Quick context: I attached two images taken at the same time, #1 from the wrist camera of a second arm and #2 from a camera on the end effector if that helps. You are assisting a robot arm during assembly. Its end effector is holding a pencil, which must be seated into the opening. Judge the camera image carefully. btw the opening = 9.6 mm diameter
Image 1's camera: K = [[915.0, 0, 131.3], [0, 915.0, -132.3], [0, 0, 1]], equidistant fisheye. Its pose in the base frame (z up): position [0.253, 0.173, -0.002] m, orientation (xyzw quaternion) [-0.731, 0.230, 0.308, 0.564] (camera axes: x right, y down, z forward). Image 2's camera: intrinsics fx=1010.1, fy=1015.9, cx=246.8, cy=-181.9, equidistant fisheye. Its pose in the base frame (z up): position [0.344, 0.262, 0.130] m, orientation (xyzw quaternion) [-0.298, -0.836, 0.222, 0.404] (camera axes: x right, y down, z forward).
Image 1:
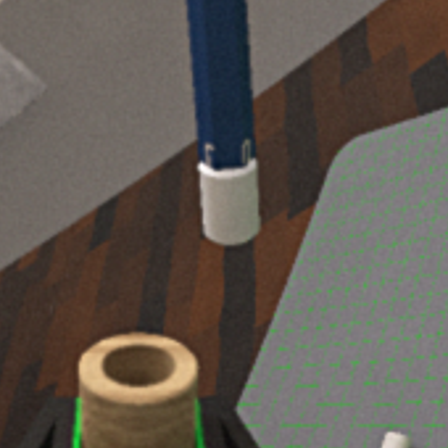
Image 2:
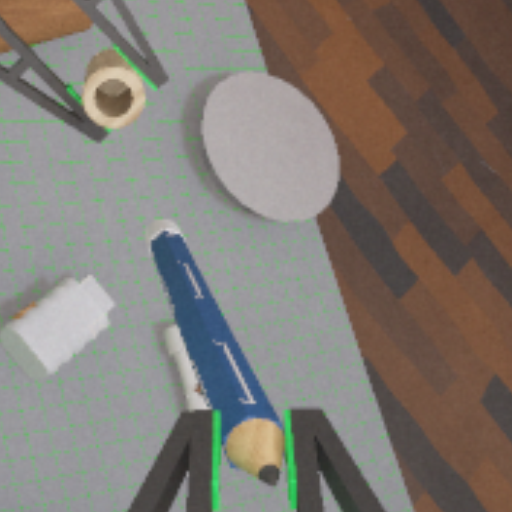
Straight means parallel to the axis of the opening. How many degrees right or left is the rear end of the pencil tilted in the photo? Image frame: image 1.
5° left.
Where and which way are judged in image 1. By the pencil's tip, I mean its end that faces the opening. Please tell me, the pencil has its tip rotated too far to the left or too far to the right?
Too far to the right.
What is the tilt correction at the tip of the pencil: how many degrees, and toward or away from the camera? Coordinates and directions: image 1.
3° toward the camera
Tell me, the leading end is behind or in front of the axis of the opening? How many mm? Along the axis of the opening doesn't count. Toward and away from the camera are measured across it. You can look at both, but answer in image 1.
behind, 34.2 mm
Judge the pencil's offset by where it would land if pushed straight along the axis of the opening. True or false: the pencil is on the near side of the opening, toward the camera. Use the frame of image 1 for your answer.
False
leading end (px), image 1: [232, 233]
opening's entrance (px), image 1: [138, 365]
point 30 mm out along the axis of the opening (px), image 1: [139, 159]
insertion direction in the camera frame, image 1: [0.00, 0.99, 0.11]
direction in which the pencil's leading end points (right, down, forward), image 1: [0.09, 0.98, 0.15]
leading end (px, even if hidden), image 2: [162, 235]
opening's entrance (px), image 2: [113, 98]
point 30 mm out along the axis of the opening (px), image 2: [113, 123]
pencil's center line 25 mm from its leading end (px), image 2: [172, 258]
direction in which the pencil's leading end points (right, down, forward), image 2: [-0.17, 0.19, 0.97]
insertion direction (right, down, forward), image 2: [-0.13, 0.09, 0.99]
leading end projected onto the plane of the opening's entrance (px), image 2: [162, 233]
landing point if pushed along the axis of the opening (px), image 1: [231, 240]
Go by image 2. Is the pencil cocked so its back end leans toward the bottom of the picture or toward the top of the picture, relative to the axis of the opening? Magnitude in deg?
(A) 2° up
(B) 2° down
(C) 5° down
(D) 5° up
D
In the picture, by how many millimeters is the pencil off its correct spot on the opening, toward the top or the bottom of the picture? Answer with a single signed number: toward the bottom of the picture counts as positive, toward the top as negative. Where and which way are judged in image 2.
+34.6 mm
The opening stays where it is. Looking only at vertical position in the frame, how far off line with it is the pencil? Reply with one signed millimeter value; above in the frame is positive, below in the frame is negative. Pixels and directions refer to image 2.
-34.6 mm
